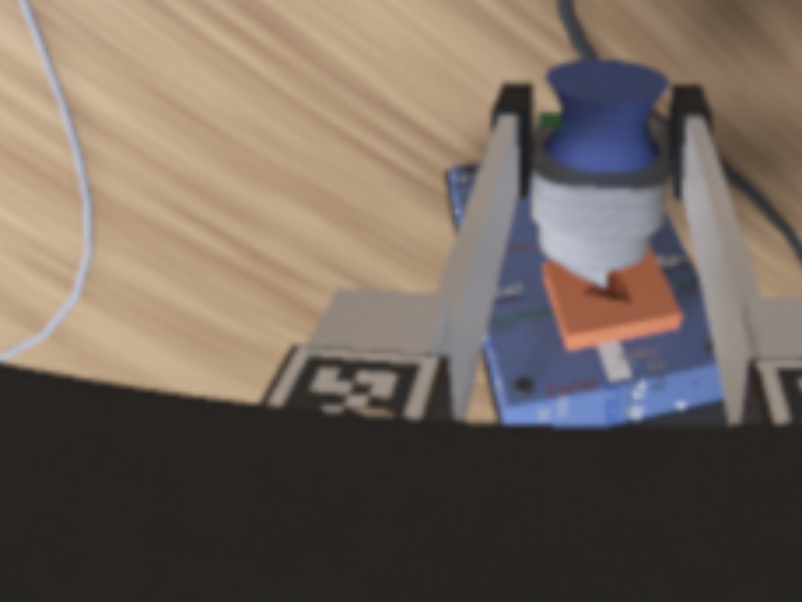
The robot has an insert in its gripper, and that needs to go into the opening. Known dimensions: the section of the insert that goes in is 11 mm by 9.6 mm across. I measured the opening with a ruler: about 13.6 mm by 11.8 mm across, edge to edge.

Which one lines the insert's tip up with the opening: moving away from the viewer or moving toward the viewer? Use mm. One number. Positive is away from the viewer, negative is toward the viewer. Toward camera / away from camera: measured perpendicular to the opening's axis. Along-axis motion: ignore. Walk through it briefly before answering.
Tip at [592, 270], opening at [610, 287]
Gap along the axis ≈ 9.9 mm
Pushed straight in, it lands at [592, 298]
Its miss has a component of 11.2 px toward the viewer
Scale that way ≈ 2.81 px/mm
Offset = 11.2 / 2.81 = 4.0 mm
Answer: +4.0
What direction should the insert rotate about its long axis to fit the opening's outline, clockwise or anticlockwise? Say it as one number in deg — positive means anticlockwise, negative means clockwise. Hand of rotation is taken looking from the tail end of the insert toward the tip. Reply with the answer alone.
+16
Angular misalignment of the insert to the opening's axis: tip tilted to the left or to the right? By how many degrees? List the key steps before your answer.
Tip at [592, 270]
50 mm back along its center line: [605, 102]
If it were straight, that would be at [593, 99]
The difference has a component of 12.1 px to the right
At about 4.79 px/mm, that's 12.1 / 4.79 = 2.5 mm
Its tail end leans asin(2.5 / 50) = 3° that way, so its tip points to the left
Answer: 3° left
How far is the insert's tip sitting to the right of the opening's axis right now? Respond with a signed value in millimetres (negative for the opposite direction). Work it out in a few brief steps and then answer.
Tip at [592, 270], opening at [610, 287]
Gap along the axis ≈ 9.9 mm
Pushed straight in, it lands at [592, 298]
Its miss has a component of 17.8 px to the left
Scale that way ≈ 3.96 px/mm
Offset = 17.8 / 3.96 = 4.5 mm
Answer: -4.5
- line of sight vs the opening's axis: 44°
